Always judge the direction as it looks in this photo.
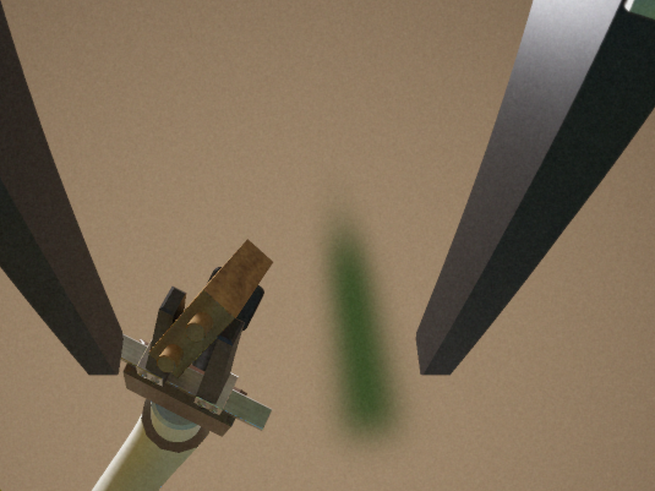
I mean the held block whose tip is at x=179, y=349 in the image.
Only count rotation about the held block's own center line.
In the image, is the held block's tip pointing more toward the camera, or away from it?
toward
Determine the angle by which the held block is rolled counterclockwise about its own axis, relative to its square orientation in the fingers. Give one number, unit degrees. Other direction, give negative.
-16
